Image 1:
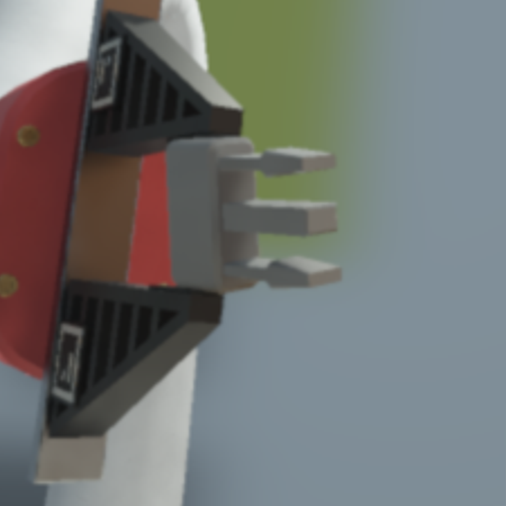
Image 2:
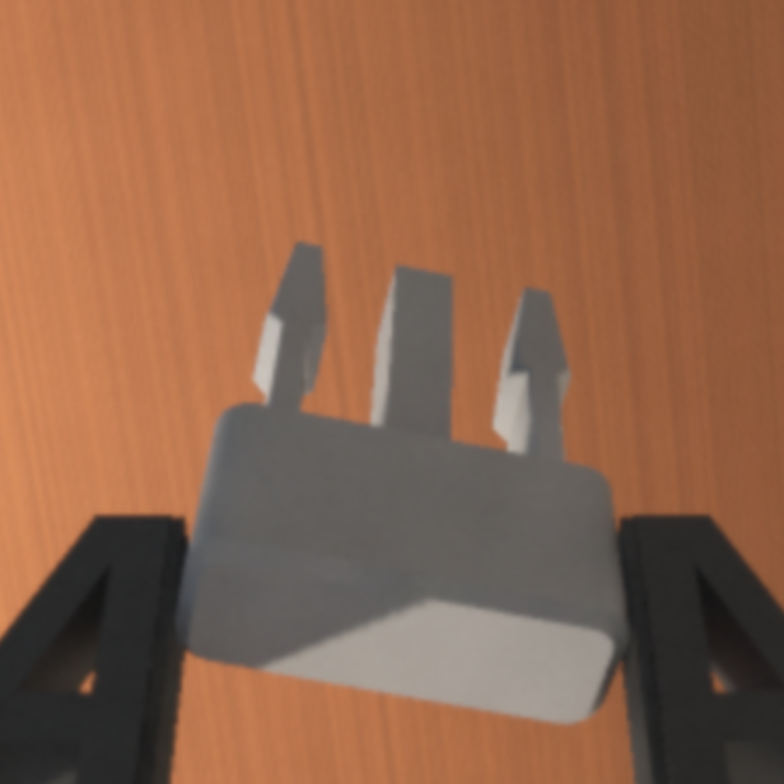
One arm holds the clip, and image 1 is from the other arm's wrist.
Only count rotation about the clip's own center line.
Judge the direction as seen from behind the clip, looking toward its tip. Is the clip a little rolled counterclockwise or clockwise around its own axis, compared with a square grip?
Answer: Clockwise

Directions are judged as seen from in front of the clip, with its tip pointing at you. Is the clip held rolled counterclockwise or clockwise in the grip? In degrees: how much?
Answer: 12° counterclockwise

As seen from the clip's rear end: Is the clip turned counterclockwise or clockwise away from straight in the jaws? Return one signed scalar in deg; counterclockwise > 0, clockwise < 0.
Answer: -12

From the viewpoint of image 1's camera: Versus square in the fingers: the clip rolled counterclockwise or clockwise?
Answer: Counterclockwise
